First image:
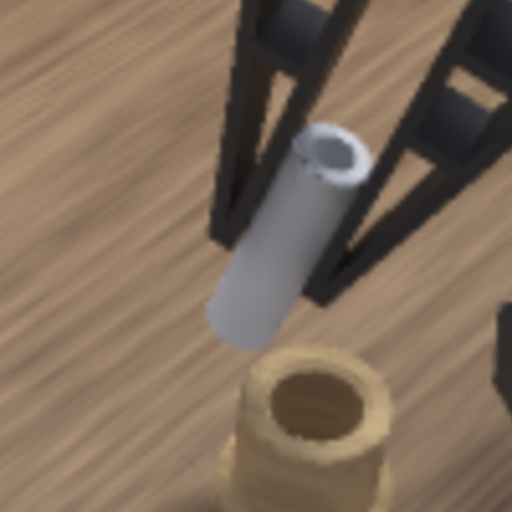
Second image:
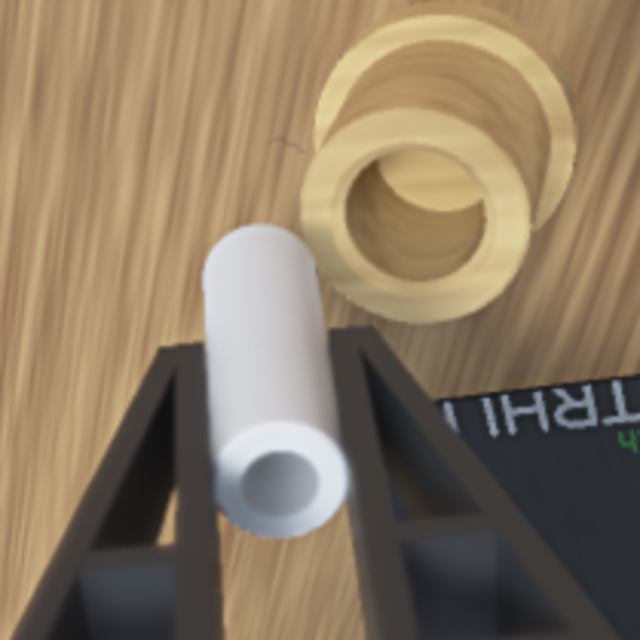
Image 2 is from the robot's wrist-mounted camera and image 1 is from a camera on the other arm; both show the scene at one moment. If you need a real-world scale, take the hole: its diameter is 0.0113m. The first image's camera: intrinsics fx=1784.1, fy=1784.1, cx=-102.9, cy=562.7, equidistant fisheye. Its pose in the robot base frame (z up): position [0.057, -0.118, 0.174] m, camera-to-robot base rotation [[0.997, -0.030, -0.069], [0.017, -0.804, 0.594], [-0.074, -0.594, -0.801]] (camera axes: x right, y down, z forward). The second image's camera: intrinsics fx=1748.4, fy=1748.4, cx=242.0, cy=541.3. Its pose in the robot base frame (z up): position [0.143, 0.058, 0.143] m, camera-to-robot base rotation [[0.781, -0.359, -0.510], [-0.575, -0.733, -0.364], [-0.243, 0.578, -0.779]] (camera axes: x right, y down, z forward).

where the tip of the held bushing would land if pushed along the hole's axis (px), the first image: [236, 371]
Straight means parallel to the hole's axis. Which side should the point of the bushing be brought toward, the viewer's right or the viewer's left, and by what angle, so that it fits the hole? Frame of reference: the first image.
The viewer's right, 16°
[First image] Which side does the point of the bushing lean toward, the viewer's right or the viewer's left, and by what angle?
The viewer's left, 16°
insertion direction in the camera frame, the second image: [0.24, -0.58, 0.78]
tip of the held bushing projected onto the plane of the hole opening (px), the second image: [285, 226]
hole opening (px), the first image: [317, 400]
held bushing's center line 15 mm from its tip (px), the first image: [286, 239]
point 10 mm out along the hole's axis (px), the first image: [326, 341]
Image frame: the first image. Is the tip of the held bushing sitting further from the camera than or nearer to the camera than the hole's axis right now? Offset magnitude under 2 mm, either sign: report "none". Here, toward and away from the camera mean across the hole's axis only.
further
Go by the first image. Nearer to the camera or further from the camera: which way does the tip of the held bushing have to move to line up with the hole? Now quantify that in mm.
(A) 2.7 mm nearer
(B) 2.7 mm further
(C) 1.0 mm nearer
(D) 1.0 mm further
A
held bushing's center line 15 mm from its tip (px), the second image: [269, 371]
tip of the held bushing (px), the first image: [241, 320]
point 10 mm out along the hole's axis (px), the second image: [389, 281]
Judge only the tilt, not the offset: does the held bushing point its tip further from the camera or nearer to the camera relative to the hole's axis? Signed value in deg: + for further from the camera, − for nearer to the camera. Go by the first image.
4
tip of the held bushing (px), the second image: [259, 276]
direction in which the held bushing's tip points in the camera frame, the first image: [-0.17, 0.47, 0.86]
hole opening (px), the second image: [412, 222]
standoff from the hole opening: 8.8 mm
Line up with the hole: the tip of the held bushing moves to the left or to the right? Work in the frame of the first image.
right
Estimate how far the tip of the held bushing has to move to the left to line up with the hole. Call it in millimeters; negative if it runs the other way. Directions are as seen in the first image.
-9.9
